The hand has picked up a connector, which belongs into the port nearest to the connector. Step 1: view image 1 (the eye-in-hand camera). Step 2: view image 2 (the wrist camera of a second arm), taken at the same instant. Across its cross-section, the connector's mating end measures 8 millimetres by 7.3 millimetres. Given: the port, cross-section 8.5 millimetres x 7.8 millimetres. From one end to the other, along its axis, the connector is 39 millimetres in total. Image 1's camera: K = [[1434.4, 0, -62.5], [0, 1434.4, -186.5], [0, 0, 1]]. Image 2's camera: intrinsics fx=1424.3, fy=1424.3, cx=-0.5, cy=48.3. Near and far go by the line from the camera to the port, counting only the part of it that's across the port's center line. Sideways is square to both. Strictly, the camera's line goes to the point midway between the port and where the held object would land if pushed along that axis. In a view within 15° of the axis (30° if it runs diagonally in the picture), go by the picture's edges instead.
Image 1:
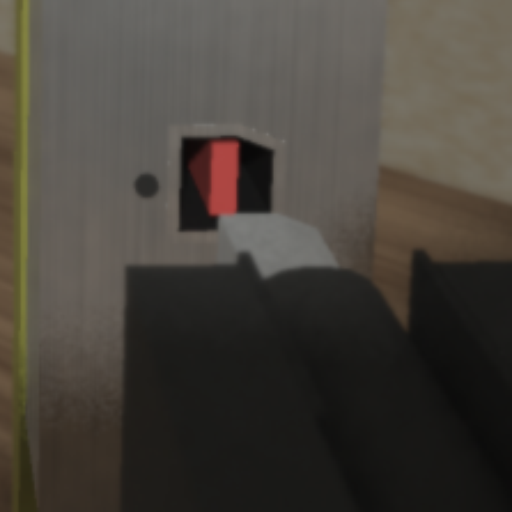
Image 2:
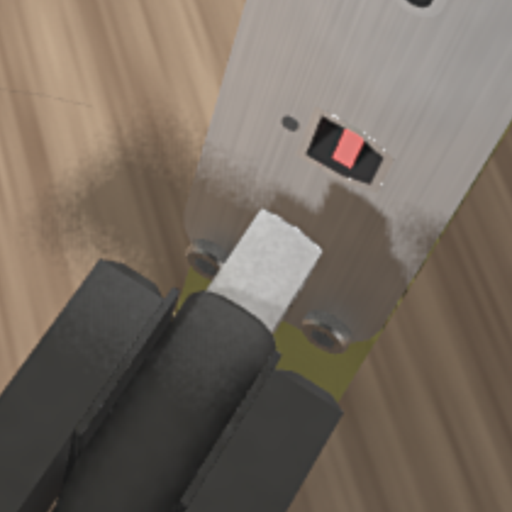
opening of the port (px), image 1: (226, 183)
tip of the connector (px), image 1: (265, 262)
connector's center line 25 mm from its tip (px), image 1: (371, 475)
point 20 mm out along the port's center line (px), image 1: (287, 308)
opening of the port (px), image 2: (345, 153)
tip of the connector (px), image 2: (286, 243)
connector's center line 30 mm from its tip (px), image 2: (135, 474)
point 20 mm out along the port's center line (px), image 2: (256, 289)
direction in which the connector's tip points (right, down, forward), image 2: [0.57, -0.66, 0.48]
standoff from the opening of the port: 13.4 mm
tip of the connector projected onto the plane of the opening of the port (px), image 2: (345, 153)
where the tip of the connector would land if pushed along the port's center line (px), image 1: (226, 183)
